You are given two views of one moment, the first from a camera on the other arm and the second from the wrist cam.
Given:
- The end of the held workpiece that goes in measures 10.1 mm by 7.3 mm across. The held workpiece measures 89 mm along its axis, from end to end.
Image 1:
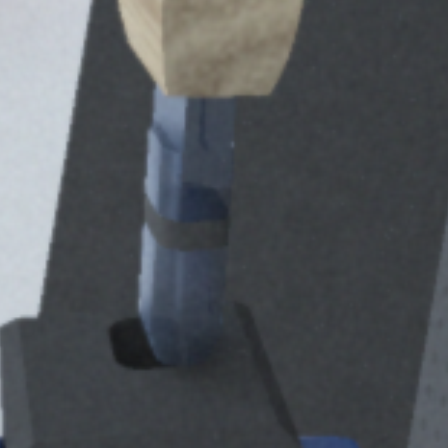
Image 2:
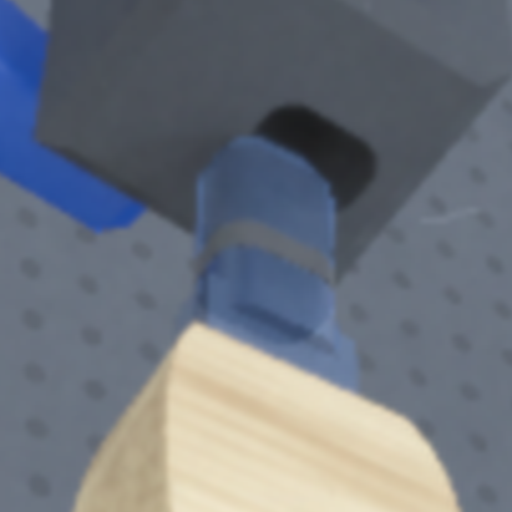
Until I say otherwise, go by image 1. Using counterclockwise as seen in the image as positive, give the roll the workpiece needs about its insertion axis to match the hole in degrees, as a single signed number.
-4
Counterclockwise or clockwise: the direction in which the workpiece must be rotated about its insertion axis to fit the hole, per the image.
clockwise
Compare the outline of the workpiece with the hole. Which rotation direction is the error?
Counterclockwise
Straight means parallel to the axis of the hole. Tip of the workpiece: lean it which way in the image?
Right
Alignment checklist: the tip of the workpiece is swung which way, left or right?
left
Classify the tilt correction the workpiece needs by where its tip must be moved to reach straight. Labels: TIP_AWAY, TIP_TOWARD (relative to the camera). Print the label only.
TIP_AWAY
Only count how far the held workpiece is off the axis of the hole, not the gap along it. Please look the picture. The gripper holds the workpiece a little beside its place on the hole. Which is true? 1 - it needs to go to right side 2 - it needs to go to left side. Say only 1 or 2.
2
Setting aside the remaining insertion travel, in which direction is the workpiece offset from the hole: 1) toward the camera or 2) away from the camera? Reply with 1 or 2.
1
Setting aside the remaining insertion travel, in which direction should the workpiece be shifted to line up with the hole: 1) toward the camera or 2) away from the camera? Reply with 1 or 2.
2
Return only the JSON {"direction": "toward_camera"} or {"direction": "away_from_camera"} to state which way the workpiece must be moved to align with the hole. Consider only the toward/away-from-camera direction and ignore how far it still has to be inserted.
{"direction": "away_from_camera"}
